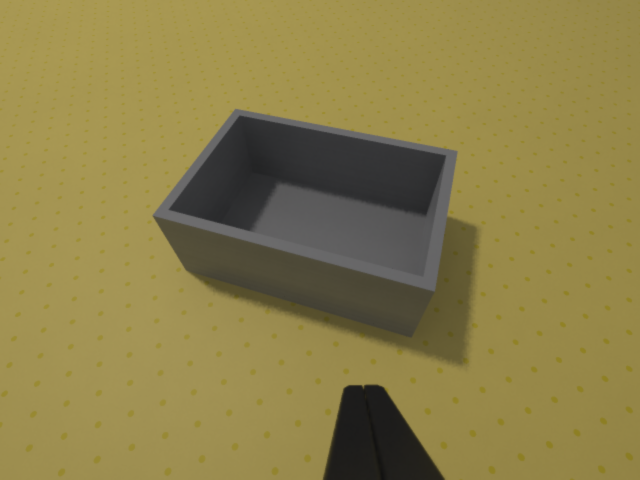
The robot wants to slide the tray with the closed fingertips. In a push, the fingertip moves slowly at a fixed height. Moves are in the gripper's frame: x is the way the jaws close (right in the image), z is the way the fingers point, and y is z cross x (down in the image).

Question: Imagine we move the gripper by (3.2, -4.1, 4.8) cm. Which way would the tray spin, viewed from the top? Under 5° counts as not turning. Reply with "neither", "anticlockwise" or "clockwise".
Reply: anticlockwise

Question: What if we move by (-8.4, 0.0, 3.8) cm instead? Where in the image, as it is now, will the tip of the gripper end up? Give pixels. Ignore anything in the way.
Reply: (124, 330)

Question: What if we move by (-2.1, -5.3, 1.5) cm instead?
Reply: (279, 188)

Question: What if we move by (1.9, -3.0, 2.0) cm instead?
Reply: (417, 262)

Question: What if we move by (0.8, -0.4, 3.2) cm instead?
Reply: (374, 322)

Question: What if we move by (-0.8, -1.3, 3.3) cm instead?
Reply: (330, 298)
